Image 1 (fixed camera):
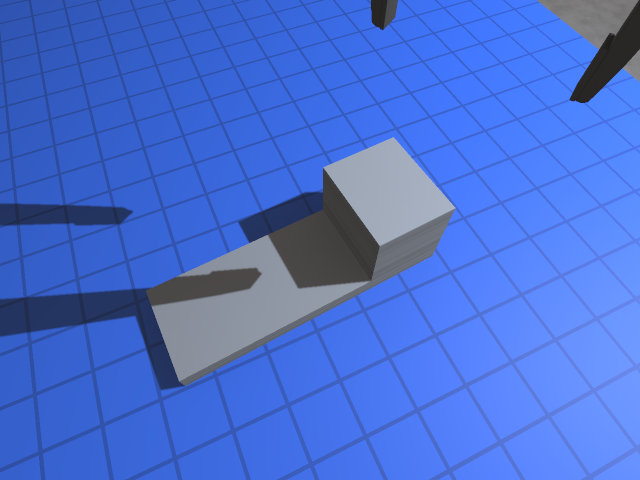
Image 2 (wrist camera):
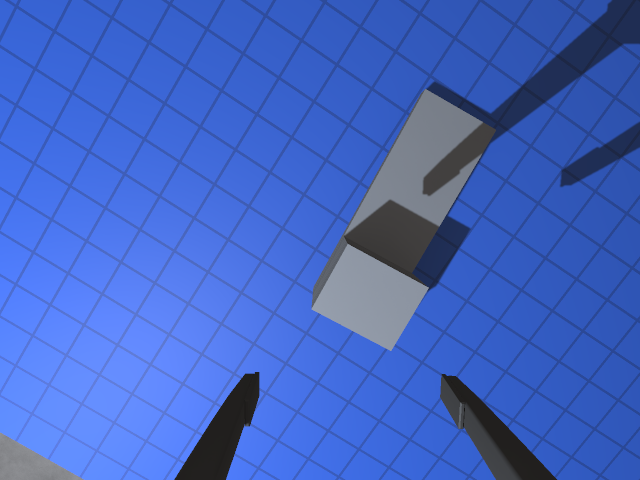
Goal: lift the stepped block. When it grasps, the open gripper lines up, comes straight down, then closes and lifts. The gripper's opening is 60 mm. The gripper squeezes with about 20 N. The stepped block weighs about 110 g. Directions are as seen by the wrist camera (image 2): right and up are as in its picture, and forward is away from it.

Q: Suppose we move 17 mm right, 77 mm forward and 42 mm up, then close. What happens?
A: It slips out as the fingers close.
